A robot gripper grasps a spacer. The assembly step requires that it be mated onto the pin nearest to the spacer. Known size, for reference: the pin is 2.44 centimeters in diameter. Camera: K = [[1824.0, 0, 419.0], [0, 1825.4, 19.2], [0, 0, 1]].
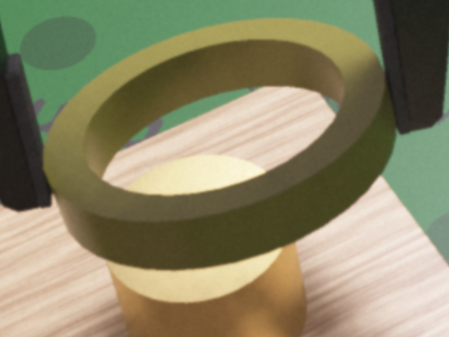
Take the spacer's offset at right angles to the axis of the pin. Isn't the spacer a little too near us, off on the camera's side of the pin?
No
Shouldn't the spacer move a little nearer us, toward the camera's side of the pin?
Yes
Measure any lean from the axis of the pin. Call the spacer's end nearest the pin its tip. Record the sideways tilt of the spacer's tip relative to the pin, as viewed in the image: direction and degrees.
Right, 3°
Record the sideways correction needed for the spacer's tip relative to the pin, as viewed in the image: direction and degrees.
Left, 3°
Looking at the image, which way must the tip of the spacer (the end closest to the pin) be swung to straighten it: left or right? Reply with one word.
left
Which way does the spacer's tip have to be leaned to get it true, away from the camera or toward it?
Away
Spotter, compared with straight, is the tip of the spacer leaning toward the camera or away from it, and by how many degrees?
Toward the camera, 14°
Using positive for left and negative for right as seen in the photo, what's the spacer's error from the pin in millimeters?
-5.9 mm
